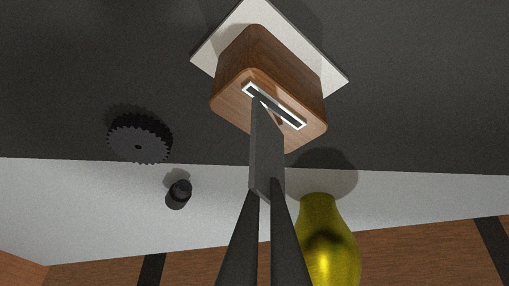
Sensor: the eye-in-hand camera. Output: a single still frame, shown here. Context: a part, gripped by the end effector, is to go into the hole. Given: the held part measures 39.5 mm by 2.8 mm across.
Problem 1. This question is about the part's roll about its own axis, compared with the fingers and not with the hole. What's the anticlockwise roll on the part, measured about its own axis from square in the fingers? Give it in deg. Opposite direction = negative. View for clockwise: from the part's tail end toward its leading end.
24
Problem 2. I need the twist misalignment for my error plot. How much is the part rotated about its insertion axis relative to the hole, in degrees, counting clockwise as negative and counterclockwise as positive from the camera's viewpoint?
-24°
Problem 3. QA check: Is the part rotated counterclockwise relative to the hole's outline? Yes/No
No
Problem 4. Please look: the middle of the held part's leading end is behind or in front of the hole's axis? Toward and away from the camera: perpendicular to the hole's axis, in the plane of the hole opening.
Behind
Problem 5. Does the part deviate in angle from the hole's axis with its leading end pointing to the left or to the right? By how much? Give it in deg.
0°
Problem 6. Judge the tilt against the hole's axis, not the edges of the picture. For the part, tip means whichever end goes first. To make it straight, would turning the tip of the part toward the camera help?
No
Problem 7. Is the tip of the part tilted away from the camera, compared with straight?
No
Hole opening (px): (275, 108)
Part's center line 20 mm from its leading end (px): (269, 150)
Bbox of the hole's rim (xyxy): [245, 85, 303, 128]
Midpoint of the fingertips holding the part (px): (265, 178)
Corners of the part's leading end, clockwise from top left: (251, 97), (256, 96), (283, 134), (279, 135)
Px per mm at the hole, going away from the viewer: 1.3
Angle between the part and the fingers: 10°
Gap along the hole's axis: 6 mm
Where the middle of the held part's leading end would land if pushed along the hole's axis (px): (269, 110)
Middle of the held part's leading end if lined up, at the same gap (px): (275, 115)
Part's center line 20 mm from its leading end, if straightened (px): (268, 146)
